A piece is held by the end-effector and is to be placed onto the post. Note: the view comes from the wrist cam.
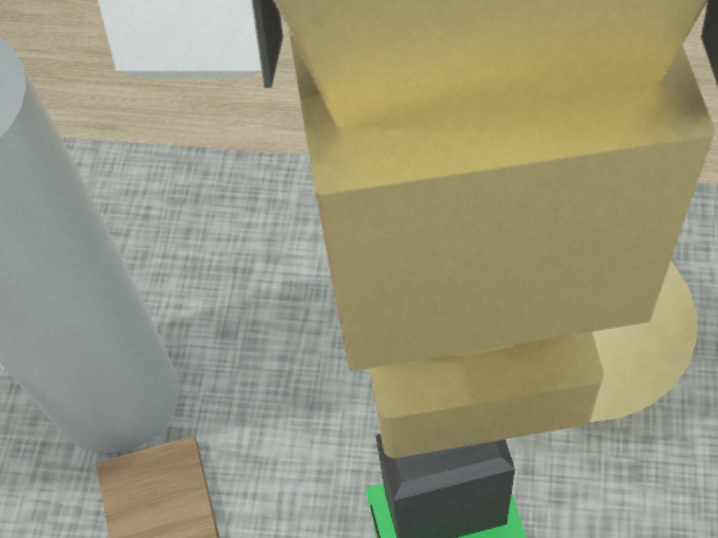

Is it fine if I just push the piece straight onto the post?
No. Twist the piece 5° anticlockwise, as seen from its rear end. Move the piece 4.7 mm to the left and 1.2 mm toward the viewer. Then push it straight on.
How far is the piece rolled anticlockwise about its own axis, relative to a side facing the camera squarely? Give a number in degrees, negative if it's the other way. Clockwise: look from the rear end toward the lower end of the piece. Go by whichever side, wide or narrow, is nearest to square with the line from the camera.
+14
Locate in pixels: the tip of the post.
[444, 447]
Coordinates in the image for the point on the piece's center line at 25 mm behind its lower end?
[479, 285]
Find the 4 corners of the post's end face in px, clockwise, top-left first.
[389, 437], [486, 412], [501, 456], [401, 482]
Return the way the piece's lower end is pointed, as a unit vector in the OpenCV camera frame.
[0.00, 0.44, 0.90]
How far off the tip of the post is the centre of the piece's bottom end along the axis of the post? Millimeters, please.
23.9 mm
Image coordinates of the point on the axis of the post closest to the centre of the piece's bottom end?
[444, 383]
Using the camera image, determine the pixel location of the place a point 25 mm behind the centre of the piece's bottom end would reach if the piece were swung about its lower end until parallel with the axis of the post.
[479, 285]
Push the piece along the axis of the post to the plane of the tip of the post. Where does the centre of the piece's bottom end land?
[472, 441]
